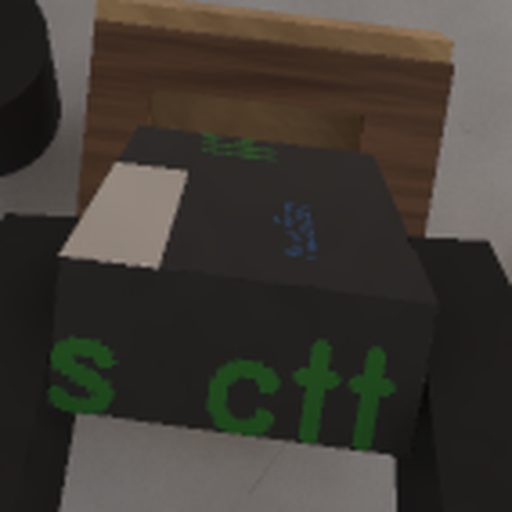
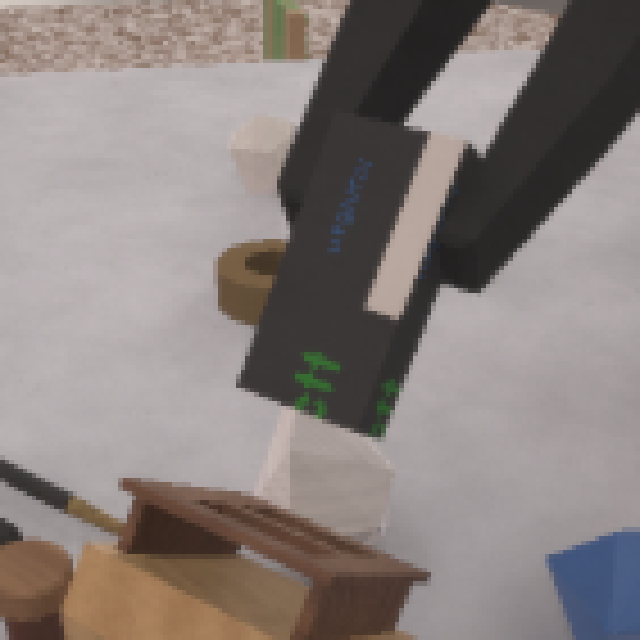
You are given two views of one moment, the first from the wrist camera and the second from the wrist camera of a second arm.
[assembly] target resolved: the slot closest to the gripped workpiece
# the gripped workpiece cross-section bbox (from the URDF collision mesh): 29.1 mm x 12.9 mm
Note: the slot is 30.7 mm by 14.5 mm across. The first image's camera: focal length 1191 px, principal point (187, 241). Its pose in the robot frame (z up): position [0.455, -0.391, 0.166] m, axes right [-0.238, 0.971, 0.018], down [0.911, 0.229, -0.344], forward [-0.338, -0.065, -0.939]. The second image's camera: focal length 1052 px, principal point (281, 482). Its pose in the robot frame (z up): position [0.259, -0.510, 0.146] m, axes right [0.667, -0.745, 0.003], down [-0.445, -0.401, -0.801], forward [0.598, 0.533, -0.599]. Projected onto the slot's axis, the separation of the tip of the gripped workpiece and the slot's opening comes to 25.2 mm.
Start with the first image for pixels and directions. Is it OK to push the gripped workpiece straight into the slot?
Yes. It's lined up and straight, so guide it straight in.

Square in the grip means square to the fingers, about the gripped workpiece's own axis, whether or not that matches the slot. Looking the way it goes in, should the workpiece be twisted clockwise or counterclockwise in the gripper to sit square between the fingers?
It should be twisted counterclockwise in the gripper.

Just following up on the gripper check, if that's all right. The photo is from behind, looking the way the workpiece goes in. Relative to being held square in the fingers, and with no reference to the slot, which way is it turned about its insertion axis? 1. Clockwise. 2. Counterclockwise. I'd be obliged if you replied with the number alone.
1
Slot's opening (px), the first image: (251, 151)
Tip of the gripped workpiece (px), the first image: (248, 190)
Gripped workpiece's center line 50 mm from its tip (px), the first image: (239, 322)
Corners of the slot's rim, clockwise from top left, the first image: (151, 88), (364, 115), (348, 212), (141, 186)
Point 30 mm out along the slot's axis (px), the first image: (248, 199)
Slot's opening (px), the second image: (265, 527)
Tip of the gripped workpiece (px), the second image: (308, 413)
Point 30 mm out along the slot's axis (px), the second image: (316, 390)
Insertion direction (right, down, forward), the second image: [-0.34, 0.93, 0.10]
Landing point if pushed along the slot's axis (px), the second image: (266, 527)
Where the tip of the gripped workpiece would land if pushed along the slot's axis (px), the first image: (250, 151)
